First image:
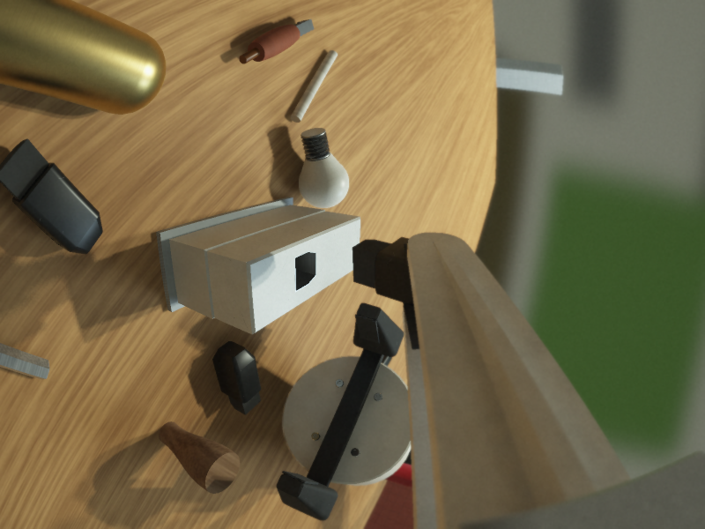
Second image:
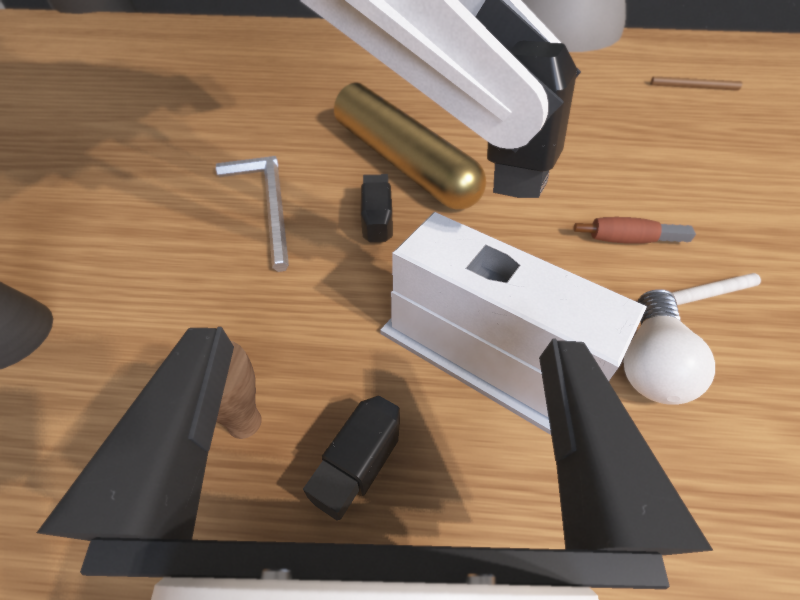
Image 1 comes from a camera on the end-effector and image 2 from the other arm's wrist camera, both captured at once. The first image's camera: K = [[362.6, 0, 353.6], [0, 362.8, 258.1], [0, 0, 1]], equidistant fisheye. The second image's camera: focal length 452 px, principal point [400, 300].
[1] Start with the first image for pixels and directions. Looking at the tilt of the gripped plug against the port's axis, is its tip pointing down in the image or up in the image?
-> Up
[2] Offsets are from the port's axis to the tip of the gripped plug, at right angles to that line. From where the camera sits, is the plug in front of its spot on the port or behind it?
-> in front
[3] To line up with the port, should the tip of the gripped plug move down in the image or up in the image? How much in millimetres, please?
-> 9.0 mm down
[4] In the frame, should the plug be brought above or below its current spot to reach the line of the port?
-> Below
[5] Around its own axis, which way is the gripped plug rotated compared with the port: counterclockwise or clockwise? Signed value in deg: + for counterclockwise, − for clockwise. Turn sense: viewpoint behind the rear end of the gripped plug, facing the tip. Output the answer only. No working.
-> +7
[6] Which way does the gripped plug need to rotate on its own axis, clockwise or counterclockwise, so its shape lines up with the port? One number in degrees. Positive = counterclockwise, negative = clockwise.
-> -7
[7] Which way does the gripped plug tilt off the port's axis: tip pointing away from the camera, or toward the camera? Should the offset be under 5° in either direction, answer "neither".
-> Away
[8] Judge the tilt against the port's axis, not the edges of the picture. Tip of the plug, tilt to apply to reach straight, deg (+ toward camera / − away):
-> 6°
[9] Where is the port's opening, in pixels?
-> [305, 269]
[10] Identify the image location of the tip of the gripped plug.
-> [363, 257]
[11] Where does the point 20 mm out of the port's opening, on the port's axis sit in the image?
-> [350, 280]
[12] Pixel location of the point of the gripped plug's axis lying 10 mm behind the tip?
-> [388, 264]
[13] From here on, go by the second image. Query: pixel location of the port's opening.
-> [494, 265]
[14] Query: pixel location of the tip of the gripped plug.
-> [521, 185]
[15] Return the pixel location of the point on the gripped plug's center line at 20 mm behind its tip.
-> [528, 121]
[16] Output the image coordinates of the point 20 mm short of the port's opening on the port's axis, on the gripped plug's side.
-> [505, 218]
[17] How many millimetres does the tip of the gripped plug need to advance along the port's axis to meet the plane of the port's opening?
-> 25.0 mm
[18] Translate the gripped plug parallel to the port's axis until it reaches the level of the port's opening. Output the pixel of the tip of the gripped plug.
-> [506, 246]
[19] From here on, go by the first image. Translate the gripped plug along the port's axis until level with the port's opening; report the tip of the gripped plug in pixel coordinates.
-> [304, 244]
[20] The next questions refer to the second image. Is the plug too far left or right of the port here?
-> right
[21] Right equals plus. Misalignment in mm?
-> 2.3 mm
